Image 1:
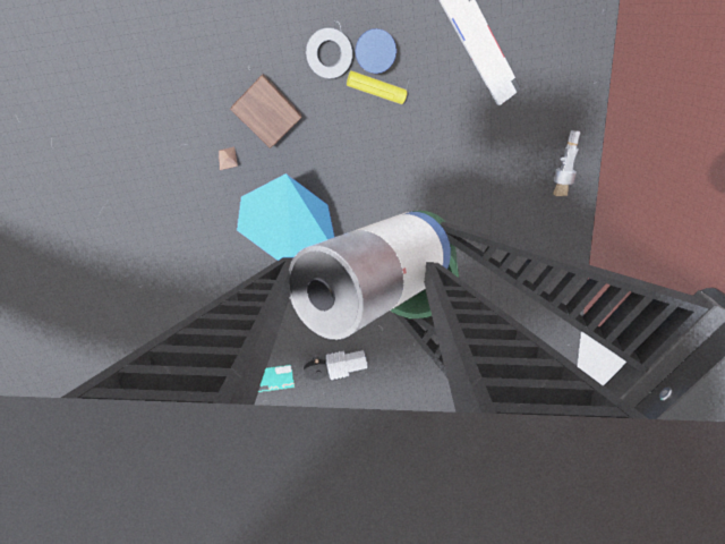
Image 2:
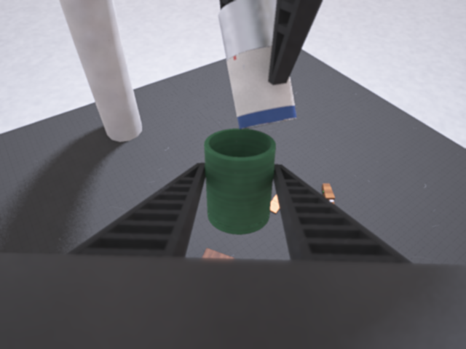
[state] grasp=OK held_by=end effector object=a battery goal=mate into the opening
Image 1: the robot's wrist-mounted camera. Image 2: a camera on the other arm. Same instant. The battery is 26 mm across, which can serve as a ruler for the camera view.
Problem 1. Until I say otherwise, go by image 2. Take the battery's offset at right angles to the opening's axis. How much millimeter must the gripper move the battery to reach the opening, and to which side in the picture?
12.0 mm to the left
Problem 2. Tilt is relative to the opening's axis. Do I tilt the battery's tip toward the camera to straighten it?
No.
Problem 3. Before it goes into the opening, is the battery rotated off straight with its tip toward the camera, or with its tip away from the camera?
It's rotated with its tip toward the camera.
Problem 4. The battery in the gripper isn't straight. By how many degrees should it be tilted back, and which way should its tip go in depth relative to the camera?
24.2°, tip away from the camera
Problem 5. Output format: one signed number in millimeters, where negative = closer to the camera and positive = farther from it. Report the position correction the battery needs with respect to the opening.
-7.1
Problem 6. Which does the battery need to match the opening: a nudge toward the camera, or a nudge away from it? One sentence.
It needs a nudge toward the camera.
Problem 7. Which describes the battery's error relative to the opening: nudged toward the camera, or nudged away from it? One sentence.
It's nudged away from the camera.
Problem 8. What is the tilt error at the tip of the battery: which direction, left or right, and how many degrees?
Right, 13.1°
